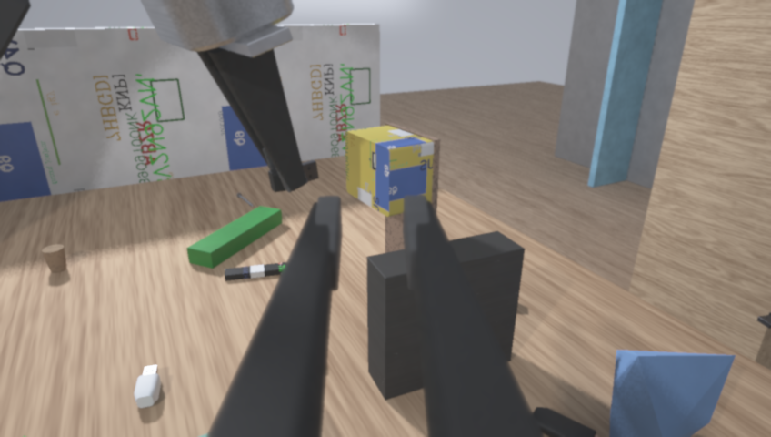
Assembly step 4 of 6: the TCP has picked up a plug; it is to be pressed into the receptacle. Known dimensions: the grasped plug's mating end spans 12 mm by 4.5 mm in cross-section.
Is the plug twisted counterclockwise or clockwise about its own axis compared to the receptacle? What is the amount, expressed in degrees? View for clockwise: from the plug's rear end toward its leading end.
1° clockwise
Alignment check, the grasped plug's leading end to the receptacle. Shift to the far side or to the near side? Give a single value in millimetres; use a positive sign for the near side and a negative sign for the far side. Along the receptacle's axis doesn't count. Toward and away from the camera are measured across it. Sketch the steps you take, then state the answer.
Leading end at (316, 169), receptacle at (374, 161)
Gap along the axis ≈ 43.7 mm
Pushed straight in, it lands at (374, 158)
Its miss has a component of 0.3 px to the near side
Scale that way ≈ 0.72 px/mm
Offset = 0.3 / 0.72 = 0.4 mm
Answer: -0.4
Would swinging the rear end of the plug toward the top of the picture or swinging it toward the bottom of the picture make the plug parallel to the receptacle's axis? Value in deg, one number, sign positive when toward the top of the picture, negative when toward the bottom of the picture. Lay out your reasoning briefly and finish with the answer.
Leading end at (316, 169)
30 mm back along its center line: (272, 181)
If it were straight, that would be at (272, 176)
The difference has a component of 4.7 px toward the bottom of the picture
At about 1.63 px/mm, that's 4.7 / 1.63 = 2.9 mm
Its rear end leans asin(2.9 / 30) = 6° that way, so its leading end points toward the top of the picture
Answer: 6
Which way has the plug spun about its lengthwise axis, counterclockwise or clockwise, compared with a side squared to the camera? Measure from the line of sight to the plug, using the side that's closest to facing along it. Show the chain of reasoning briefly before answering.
Across its leading end, its midline runs from (315, 160) to (317, 177)
Square to the camera, that would run from (313, 160) to (319, 178)
So it's rolled about 22° clockwise
Answer: clockwise
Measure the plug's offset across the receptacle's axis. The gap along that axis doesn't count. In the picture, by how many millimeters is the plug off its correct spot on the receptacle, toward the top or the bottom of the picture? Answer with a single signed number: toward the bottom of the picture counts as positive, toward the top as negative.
-1.5 mm
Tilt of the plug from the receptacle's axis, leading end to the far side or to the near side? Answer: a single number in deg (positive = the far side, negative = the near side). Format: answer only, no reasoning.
-4
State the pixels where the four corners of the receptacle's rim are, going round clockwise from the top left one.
(372, 151), (375, 153), (375, 170), (372, 168)
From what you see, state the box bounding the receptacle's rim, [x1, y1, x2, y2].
[372, 151, 375, 170]
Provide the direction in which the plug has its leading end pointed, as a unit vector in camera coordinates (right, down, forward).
[0.85, -0.30, 0.43]
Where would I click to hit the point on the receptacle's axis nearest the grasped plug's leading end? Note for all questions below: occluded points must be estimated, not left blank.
(316, 171)
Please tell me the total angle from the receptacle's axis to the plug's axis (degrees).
7
